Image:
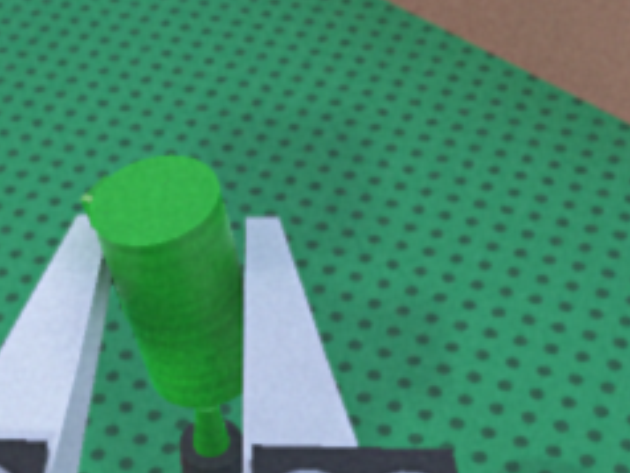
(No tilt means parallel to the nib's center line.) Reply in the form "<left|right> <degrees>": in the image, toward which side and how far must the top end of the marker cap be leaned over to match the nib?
right 8
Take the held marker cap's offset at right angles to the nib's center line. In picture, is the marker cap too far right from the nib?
Yes
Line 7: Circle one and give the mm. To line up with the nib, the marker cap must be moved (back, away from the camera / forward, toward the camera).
Back, away from the camera, 1.5 mm
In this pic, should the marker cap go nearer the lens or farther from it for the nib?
Farther
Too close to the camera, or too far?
Too close.
